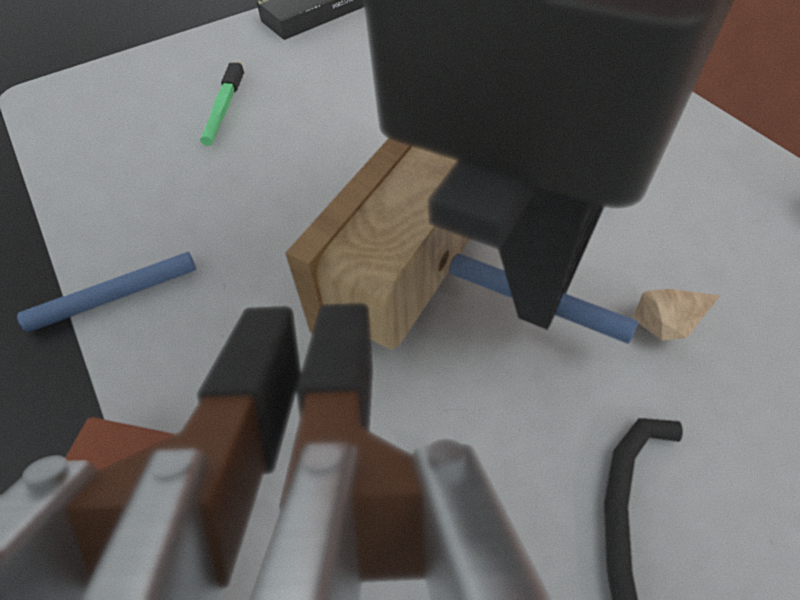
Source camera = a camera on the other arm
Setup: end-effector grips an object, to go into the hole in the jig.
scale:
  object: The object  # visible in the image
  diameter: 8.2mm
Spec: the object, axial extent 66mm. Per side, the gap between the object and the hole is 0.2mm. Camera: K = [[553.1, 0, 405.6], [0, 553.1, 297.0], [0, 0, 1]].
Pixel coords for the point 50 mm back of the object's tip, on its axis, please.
(587, 314)
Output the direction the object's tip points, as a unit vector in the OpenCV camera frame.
[-0.86, -0.37, 0.34]
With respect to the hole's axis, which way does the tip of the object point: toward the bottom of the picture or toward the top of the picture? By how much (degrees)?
Down, 1.6 degrees
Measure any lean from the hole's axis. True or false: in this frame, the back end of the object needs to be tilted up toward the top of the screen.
False
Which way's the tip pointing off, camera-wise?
Away from the camera.
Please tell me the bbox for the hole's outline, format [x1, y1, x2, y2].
[438, 250, 449, 271]
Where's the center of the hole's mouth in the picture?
(443, 260)
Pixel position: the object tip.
(453, 263)
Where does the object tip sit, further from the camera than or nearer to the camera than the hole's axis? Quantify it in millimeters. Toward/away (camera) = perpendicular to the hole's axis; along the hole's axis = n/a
Further, 0.4 mm
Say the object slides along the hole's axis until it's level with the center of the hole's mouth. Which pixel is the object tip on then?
(444, 259)
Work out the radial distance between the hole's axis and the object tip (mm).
0.7 mm
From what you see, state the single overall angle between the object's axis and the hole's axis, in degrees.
2.7 degrees
